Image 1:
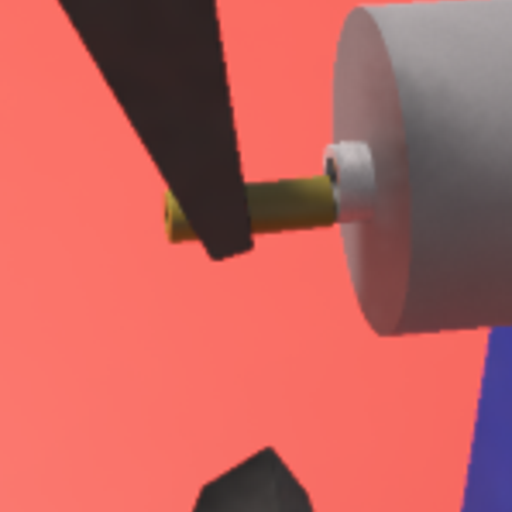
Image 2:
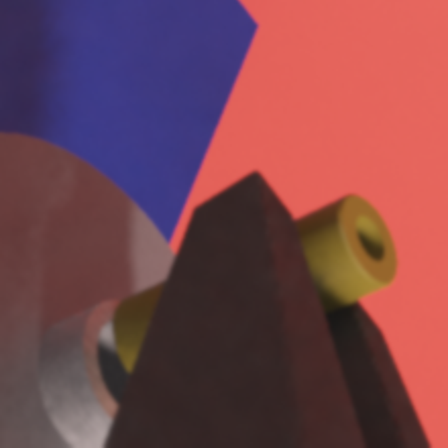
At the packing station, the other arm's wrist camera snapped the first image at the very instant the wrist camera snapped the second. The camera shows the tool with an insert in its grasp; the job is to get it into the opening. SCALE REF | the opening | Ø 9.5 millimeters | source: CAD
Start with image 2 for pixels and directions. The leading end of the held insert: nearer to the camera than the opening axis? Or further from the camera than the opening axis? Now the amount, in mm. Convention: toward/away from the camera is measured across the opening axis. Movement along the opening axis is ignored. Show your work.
Image 2: tip at (142, 341), opening at (130, 367)
Image 1: tip at (328, 201), opening at (331, 184)
Let g be the gap along the axis, d the offset away from image 2's camera, and s the offset downward in image 2
s ≈ -1.9 mm
In image 2 it looks 2.0 mm out along the axis: 0.81 g + 0.59 d = 2.0
In image 1 it looks 0.7 mm out along the axis: 0.98 g + 0.19 d + 0.07 s = 0.7
Solving: g = 0.3 mm, d = 3.0 mm
=> further, 3.0 mm

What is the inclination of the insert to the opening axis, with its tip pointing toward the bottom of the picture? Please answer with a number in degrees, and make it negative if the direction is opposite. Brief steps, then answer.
Tip at (142, 341)
20 mm back along its center line: (304, 268)
If it were straight, that would be at (307, 272)
The difference has a component of 5.2 px toward the top of the picture
At about 11.12 px/mm, that's 5.2 / 11.12 = 0.5 mm
Its rear end leans asin(0.5 / 20) = 1° that way, so its tip points toward the bottom of the picture
=> 1

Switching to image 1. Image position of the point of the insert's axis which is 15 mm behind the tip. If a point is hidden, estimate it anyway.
(240, 210)

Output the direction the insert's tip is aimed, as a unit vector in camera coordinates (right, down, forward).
[0.98, -0.10, 0.16]

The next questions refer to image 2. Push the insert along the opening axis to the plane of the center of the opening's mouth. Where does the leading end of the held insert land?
(140, 342)

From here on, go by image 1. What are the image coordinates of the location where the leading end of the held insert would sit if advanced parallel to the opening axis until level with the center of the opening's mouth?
(330, 201)

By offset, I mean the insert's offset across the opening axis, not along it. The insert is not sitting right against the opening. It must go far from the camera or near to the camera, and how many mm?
Near to the camera, by 2.3 mm.

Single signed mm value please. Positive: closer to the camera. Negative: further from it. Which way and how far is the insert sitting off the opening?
-2.3
